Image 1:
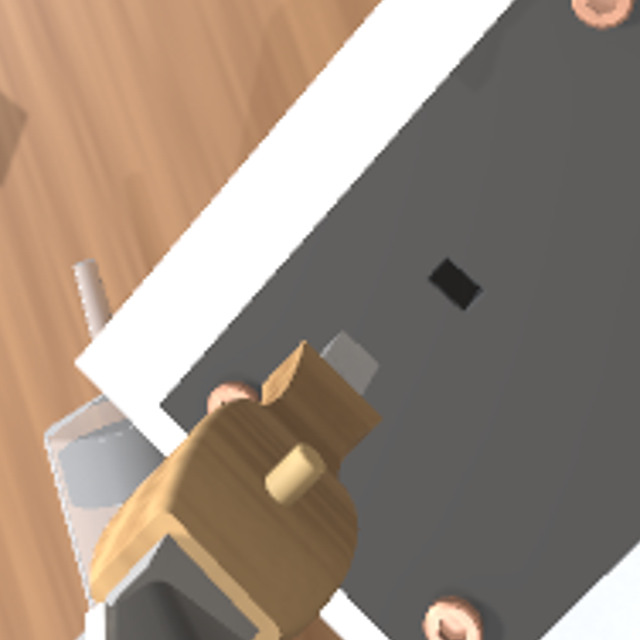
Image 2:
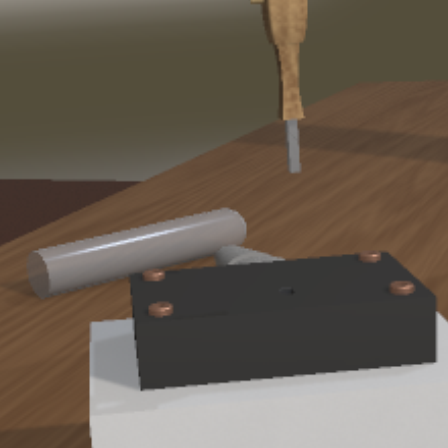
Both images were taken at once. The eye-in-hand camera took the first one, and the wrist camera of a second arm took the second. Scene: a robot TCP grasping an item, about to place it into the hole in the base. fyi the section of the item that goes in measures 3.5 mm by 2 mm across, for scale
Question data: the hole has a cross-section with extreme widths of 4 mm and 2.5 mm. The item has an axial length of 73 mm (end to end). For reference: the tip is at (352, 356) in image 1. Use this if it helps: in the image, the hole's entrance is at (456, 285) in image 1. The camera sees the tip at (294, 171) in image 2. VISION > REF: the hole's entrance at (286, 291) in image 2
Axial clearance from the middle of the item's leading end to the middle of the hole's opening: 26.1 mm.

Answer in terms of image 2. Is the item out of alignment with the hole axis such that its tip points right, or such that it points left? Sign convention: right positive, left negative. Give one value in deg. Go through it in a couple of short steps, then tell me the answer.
Tip at (294, 171)
30 mm back along its center line: (284, 20)
If it were straight, that would be at (287, 20)
The difference has a component of 3.0 px left
At about 5.12 px/mm, that's 3.0 / 5.12 = 0.6 mm
Its tail end leans asin(0.6 / 30) = 1° that way, so its tip points right
Answer: 1
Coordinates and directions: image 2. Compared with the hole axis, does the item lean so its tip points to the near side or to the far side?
near side
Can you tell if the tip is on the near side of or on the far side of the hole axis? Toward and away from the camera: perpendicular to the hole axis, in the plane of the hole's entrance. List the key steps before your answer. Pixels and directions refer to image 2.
Image 2: tip at (294, 171), hole at (286, 291)
Image 1: tip at (352, 356), hole at (456, 285)
Let g be the gap along the axis, d the offset away from image 2's camera, and s the offset to the right in image 2
s ≈ 2.6 mm
In image 2 it looks 24.2 mm out along the axis: 0.96 g + 0.29 d = 24.2
In image 1 it looks -2.9 mm across the axis (right is positive): 0.96 d - 0.28 s = -2.9
Solving: g = 25.9 mm, d = -2.3 mm
Answer: near side
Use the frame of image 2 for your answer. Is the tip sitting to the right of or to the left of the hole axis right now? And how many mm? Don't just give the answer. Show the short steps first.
Tip at (294, 171), hole at (286, 291)
Gap along the axis ≈ 26.1 mm
Pushed straight in, it lands at (299, 293)
Its miss has a component of 12.5 px right
Scale that way ≈ 4.78 px/mm
Offset = 12.5 / 4.78 = 2.6 mm
Answer: right, 2.6 mm
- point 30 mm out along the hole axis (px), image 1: (390, 377)
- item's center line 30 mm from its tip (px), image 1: (250, 509)
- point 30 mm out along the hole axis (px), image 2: (280, 150)
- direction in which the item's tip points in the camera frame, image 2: [0.08, 0.97, 0.21]
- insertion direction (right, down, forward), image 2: [0.07, 0.97, 0.25]
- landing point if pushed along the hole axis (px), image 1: (416, 280)
